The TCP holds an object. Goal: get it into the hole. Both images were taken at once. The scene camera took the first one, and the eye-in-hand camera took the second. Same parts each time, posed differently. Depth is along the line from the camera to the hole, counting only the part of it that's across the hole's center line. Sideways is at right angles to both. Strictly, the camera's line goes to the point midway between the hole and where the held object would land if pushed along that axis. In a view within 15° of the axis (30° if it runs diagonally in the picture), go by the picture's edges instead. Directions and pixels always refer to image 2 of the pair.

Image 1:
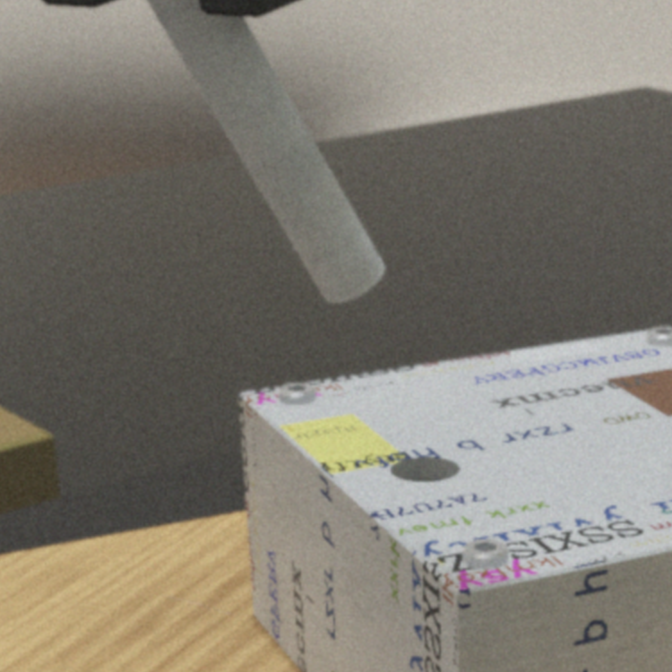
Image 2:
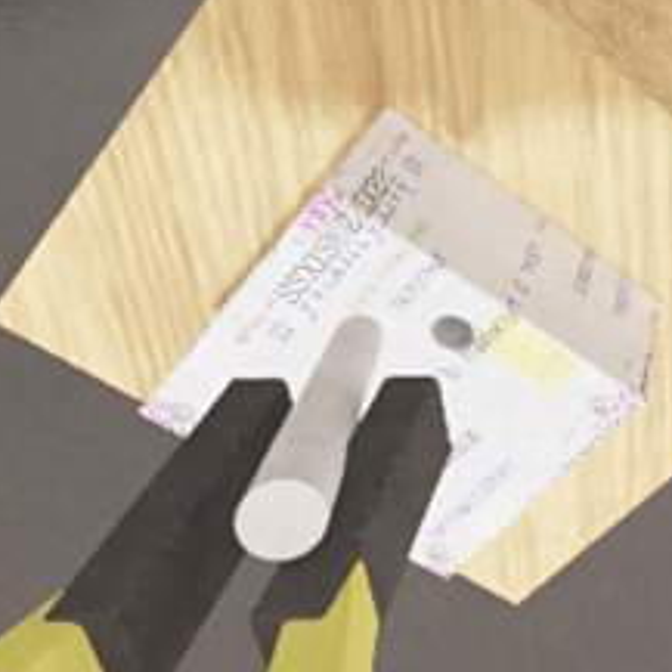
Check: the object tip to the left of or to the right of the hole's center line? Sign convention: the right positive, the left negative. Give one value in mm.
-11.7
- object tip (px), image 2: [358, 337]
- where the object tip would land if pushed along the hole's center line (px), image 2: [419, 231]

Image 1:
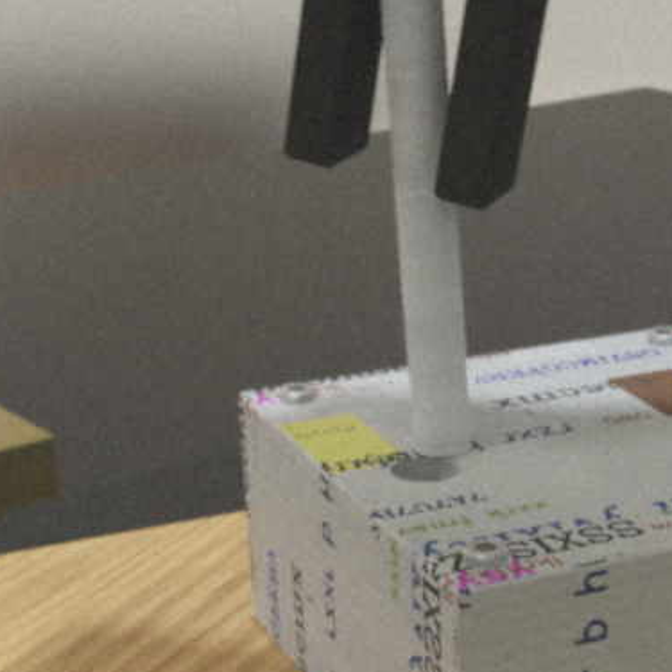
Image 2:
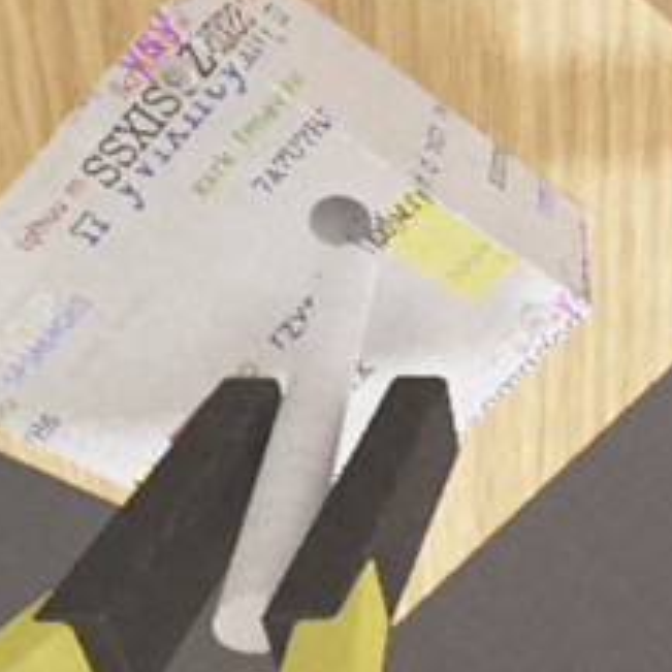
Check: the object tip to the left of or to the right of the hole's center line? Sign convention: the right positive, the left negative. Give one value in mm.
3.1
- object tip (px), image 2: [351, 266]
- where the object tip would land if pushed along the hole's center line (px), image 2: [351, 264]

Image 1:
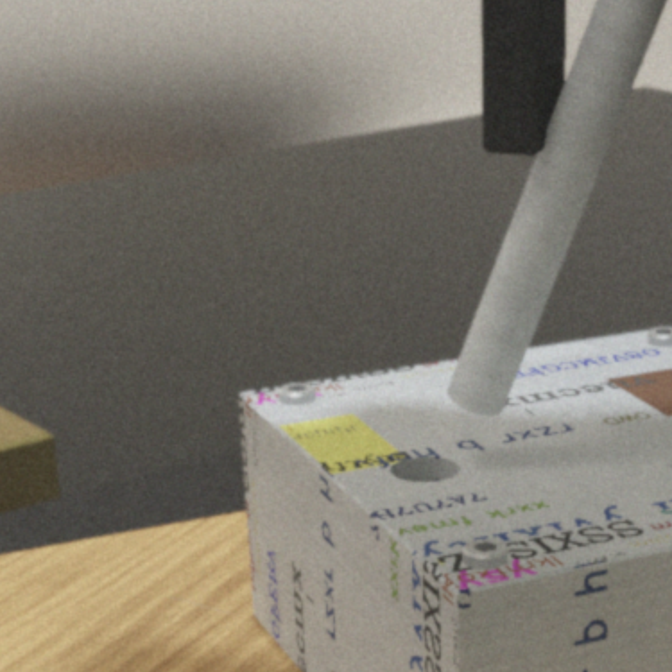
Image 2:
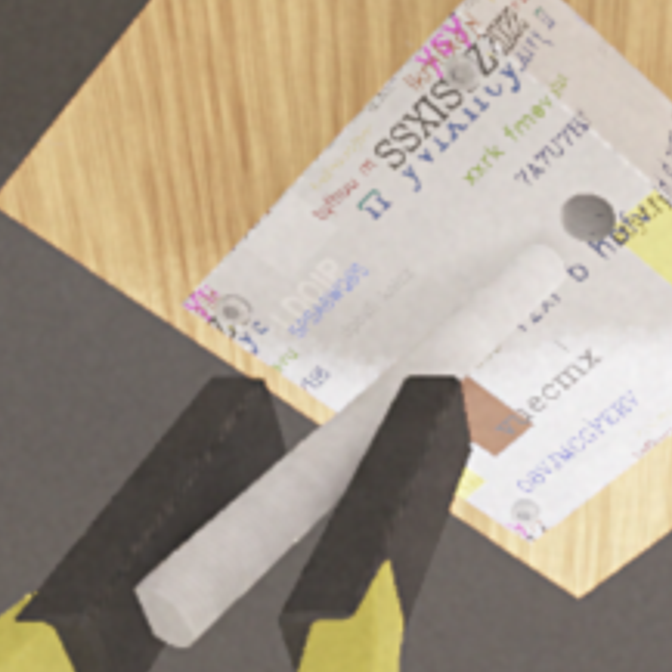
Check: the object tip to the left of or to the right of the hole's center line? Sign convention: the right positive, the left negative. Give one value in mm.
-3.3
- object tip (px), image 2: [543, 266]
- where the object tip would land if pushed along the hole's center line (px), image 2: [554, 237]

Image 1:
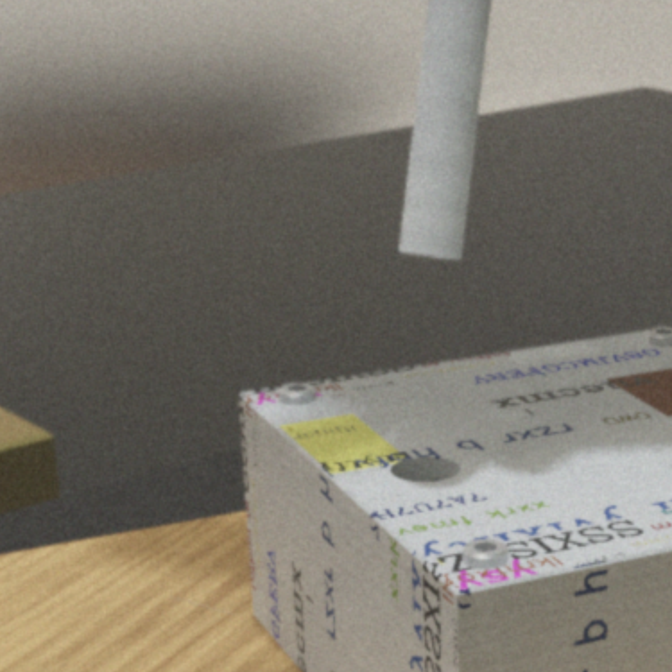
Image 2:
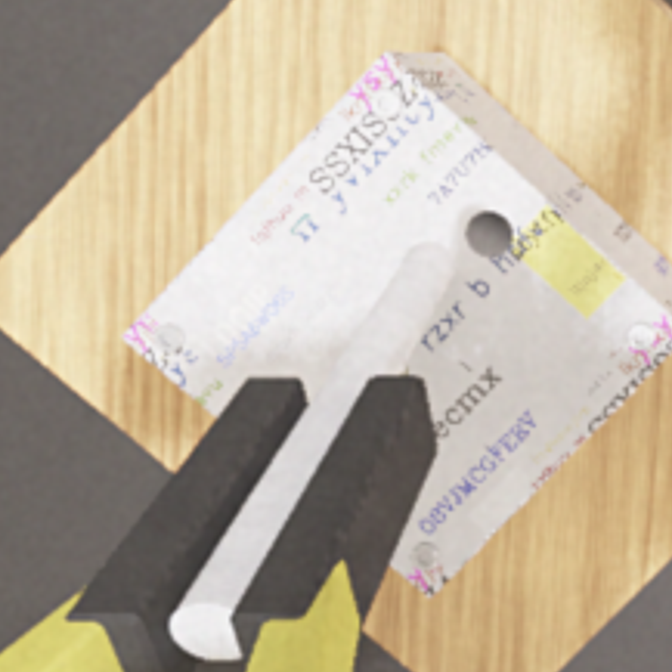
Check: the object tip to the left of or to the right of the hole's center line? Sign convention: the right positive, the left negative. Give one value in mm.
-1.4
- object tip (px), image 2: [431, 261]
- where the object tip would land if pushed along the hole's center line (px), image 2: [480, 229]
